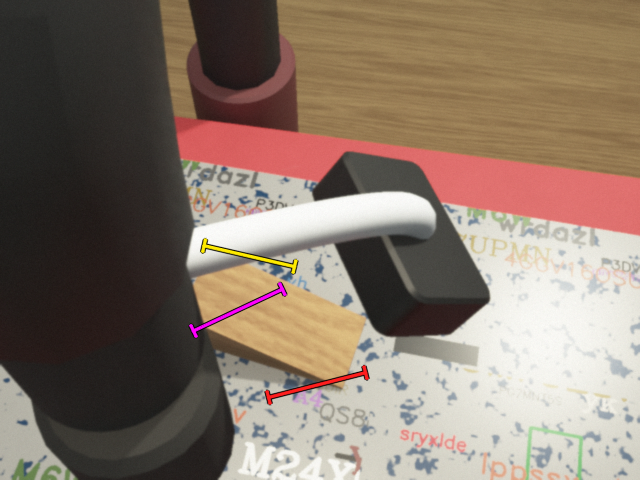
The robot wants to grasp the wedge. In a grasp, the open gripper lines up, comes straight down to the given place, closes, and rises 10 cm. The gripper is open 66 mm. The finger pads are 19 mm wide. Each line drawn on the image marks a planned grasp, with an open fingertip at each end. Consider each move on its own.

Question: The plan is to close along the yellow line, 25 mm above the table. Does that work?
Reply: No

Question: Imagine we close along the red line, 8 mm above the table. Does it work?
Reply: No.
